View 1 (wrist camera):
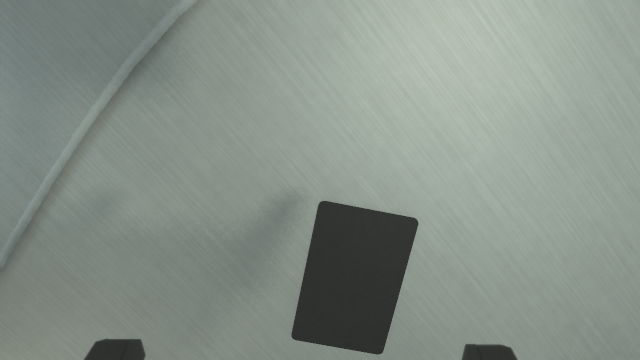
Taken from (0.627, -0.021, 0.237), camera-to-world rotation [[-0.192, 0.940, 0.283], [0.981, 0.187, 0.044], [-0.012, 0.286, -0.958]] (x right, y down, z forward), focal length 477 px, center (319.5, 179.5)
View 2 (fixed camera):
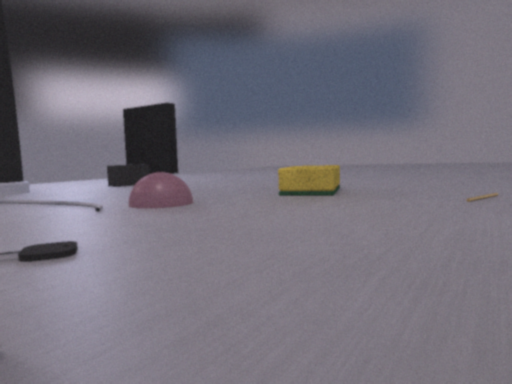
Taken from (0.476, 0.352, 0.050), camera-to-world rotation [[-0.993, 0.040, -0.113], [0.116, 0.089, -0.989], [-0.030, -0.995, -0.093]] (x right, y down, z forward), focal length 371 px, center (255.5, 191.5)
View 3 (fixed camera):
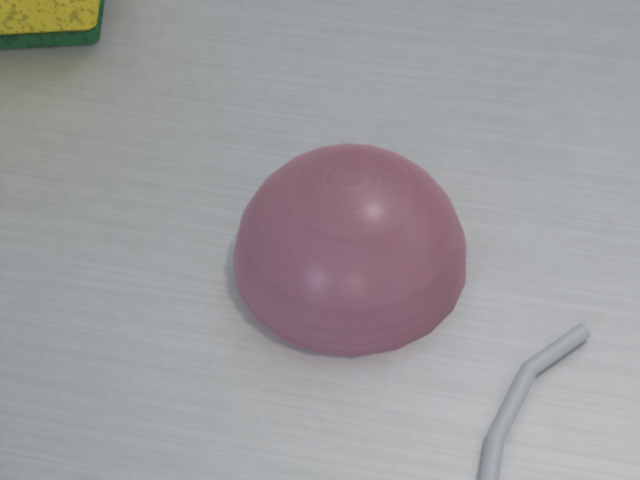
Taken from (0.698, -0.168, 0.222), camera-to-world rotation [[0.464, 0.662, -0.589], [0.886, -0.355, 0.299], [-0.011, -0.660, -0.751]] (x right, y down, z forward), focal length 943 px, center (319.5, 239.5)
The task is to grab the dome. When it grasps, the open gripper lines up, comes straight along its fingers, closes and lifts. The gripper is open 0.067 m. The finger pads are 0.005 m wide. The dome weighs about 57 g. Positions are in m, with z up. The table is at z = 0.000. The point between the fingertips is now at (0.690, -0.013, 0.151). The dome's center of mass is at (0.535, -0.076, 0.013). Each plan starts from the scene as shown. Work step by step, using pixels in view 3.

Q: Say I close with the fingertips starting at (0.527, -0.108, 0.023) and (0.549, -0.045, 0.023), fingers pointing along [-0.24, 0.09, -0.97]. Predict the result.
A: Open fingertips: (237, 229) and (467, 203)
Their height above the table: 0.023 m
Way in: clear.
The fingers overlap it by 0.013 m from their tips.
They meet a corner or a slope.
That's too steep for friction to hold.
Answer: It slips out of the fingers as they lift.

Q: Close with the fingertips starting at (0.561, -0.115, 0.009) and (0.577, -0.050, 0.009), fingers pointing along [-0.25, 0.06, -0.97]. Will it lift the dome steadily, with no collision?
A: Open fingertips: (269, 355) and (499, 304)
Their height above the table: 0.009 m
Way in: clear.
The fingers overlap it by 0.004 m from their tips.
They meet a corner or a slope.
That's too steep for friction to hold.
Answer: No.
